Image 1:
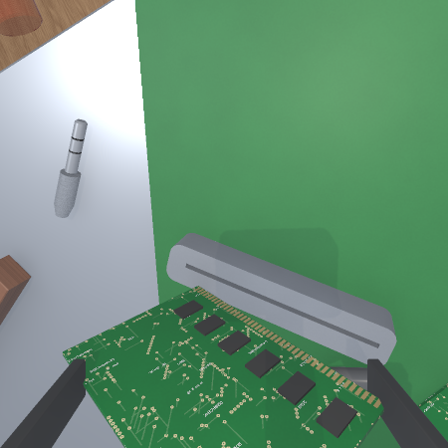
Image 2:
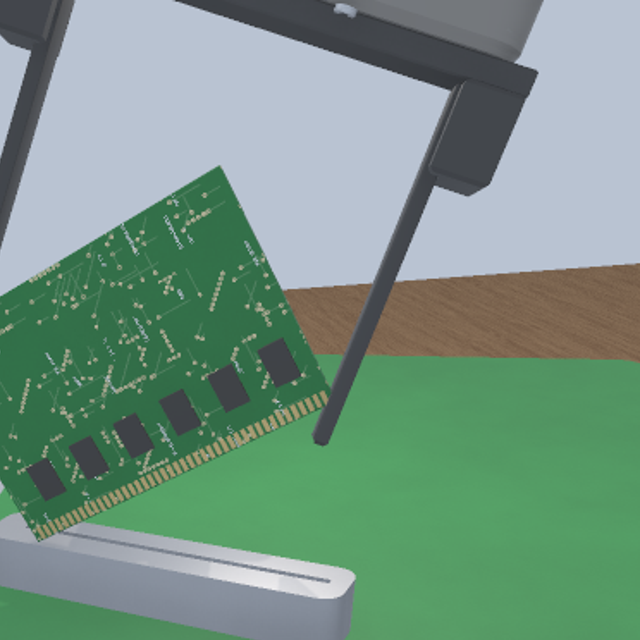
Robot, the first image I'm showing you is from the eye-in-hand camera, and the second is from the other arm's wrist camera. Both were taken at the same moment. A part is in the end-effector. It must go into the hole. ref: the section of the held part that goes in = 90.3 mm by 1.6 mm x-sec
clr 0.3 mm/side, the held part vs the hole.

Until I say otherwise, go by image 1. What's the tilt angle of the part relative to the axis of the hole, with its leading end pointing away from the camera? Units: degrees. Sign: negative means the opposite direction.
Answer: -8.5

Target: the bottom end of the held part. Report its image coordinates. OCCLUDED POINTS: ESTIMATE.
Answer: (271, 332)

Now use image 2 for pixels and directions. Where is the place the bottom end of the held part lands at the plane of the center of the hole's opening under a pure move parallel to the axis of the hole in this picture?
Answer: (176, 550)

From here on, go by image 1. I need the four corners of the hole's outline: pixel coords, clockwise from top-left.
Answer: (189, 264), (376, 342), (374, 346), (188, 268)

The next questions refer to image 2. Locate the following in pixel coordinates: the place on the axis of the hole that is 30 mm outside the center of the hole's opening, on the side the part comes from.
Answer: (170, 448)

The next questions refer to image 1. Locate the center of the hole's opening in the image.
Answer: (276, 303)

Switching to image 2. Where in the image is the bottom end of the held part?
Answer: (177, 475)

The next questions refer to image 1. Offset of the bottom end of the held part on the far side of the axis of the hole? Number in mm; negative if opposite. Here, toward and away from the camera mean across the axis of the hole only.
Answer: -1.7

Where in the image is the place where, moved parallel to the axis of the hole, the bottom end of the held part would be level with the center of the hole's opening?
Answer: (280, 301)

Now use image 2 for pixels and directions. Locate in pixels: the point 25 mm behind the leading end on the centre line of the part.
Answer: (132, 394)

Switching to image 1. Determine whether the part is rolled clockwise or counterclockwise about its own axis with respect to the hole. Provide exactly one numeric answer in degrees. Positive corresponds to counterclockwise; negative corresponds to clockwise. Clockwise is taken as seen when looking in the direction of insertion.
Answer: 14.9

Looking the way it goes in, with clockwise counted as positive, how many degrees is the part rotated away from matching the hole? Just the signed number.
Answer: -14.9

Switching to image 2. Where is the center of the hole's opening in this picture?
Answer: (169, 552)

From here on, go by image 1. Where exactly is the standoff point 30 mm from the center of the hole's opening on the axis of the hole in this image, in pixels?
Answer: (262, 347)

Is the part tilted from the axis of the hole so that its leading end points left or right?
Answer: right

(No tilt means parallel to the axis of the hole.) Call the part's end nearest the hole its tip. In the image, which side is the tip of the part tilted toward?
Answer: Right

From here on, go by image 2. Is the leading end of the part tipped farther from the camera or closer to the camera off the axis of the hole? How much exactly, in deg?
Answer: 3.4° closer

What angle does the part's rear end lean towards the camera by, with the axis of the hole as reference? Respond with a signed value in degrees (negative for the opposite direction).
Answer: -3.4
